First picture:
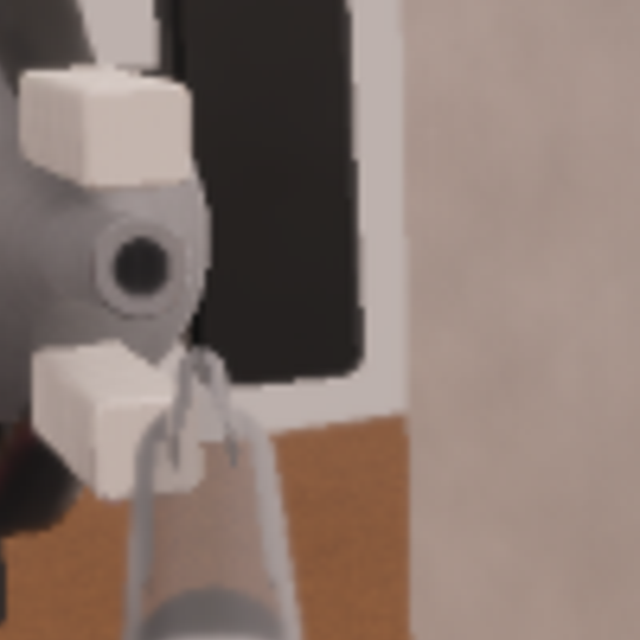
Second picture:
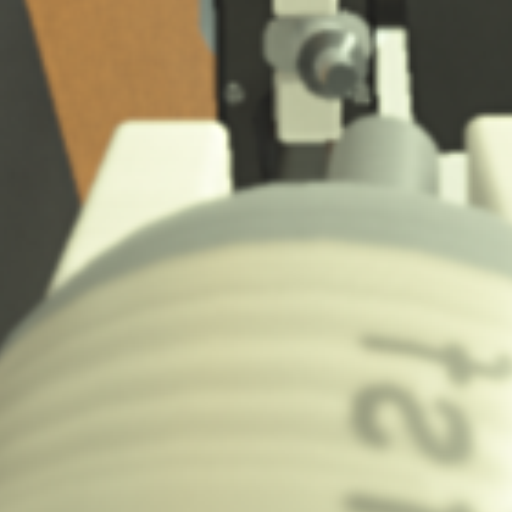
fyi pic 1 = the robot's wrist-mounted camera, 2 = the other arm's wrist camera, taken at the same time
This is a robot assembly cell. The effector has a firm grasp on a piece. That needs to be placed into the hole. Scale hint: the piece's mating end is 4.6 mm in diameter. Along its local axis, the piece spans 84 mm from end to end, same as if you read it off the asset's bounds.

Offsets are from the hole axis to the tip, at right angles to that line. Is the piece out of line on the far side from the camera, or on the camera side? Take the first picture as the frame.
On the camera side, 0.8 mm.
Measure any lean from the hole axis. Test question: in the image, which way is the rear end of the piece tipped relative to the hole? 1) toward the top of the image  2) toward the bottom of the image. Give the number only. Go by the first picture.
2
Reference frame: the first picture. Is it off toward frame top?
No
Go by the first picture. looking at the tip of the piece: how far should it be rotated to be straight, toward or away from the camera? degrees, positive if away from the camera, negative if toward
-13.7°
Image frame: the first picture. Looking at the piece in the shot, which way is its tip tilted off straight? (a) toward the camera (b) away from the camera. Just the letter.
b
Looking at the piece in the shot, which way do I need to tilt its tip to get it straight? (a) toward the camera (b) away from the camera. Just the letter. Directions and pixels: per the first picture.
a
